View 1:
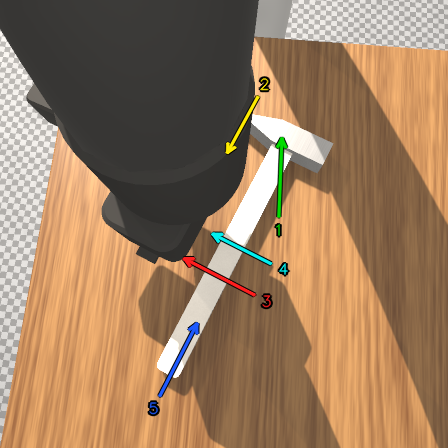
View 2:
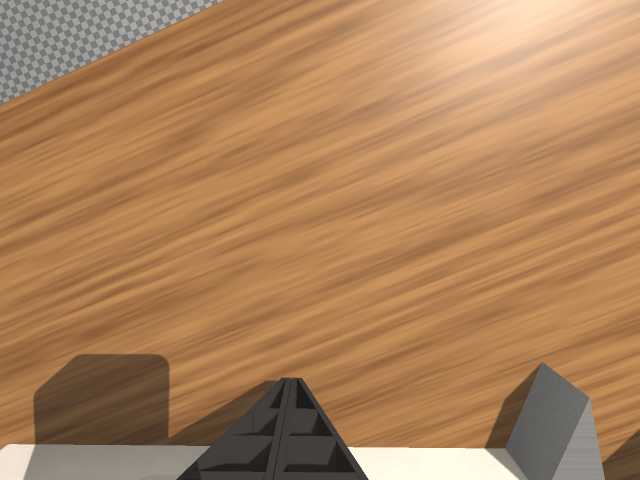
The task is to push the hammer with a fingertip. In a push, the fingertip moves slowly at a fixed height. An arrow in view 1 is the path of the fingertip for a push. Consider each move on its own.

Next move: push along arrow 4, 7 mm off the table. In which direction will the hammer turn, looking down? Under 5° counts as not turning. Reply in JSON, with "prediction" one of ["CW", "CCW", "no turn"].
{"prediction": "CW"}

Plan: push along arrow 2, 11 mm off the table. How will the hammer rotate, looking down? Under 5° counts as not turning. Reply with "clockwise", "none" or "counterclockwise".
counterclockwise
